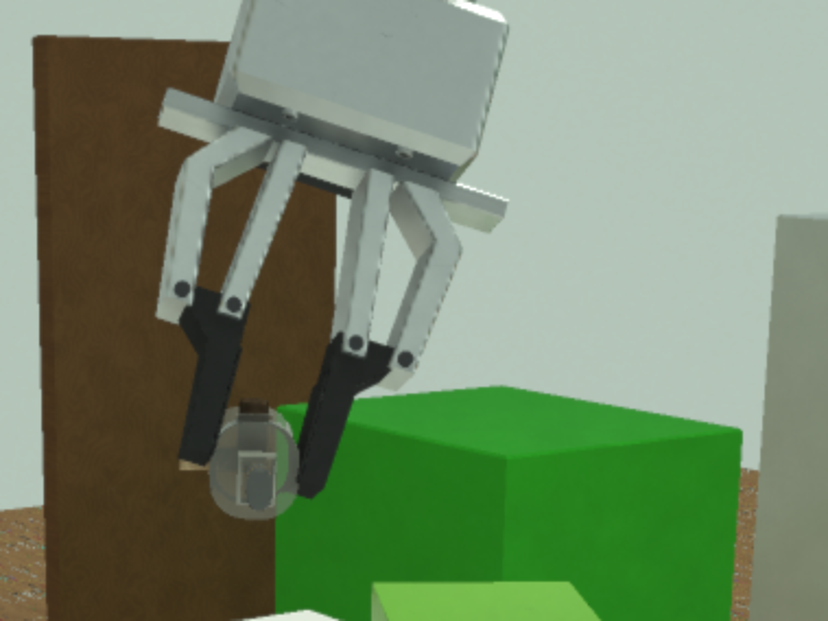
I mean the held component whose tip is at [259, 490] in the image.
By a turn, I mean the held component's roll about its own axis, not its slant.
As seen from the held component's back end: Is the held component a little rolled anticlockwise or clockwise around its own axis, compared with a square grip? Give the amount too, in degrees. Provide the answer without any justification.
Clockwise, 15°
